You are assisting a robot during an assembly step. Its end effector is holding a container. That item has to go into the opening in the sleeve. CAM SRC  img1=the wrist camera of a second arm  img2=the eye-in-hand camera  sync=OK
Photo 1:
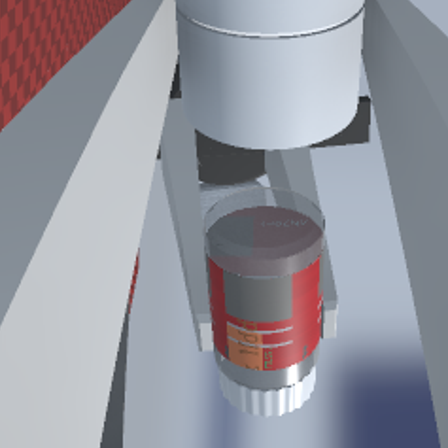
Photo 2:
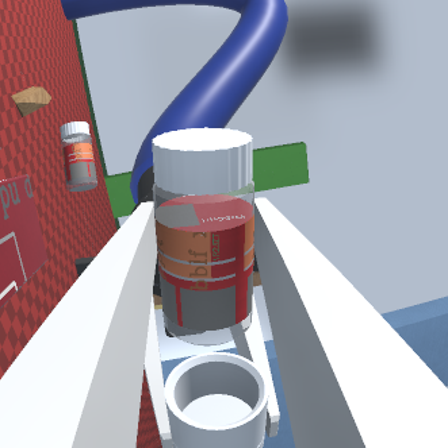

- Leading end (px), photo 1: [263, 215]
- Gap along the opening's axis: 29.9 mm
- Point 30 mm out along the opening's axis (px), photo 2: [214, 330]
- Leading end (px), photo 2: [208, 322]
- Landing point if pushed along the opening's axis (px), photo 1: [263, 110]
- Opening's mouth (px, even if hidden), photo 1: [269, 100]
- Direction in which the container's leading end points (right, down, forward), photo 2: [0.01, 0.90, 0.43]
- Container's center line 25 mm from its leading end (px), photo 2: [205, 257]
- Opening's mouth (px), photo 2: [216, 388]
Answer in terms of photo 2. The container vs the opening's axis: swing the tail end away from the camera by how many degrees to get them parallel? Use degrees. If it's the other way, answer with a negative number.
-5
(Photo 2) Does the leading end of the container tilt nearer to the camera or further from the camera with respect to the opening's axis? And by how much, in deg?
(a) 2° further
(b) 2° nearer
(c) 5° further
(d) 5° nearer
d
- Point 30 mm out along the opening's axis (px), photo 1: [269, 203]
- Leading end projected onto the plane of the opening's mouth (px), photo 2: [210, 379]
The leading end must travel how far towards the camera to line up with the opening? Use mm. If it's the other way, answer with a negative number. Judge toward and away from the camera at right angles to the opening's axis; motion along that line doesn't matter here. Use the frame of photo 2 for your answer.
4.4
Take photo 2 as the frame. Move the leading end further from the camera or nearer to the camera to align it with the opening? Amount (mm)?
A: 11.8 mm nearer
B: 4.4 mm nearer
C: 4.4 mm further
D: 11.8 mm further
B
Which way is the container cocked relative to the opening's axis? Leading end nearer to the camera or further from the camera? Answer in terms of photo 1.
Further
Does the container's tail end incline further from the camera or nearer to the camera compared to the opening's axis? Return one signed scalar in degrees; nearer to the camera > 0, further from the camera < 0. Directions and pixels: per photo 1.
5
